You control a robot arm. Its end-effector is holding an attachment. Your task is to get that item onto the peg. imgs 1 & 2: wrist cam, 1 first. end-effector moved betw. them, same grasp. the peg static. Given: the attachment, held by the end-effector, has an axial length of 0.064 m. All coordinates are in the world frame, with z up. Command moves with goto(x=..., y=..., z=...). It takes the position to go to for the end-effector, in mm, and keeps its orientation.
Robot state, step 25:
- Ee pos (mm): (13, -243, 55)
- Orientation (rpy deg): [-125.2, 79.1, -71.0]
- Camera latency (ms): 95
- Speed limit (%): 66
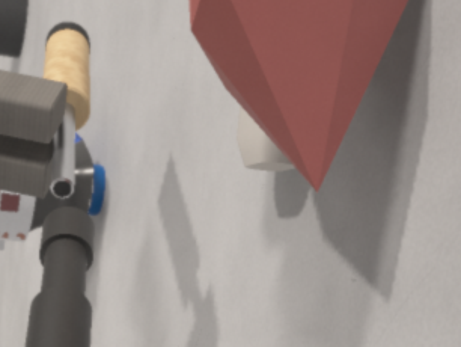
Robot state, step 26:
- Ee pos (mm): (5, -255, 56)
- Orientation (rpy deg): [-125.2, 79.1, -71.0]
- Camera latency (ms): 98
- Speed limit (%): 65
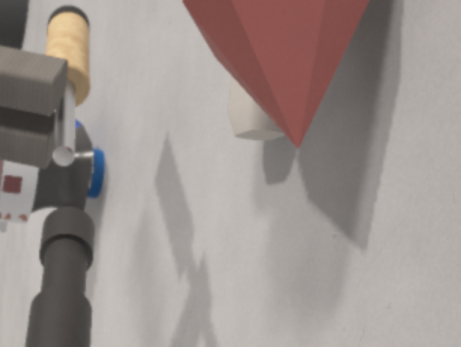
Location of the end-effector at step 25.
(13, -243, 55)
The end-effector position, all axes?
(5, -255, 56)
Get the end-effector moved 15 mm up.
goto(x=5, y=-255, z=71)
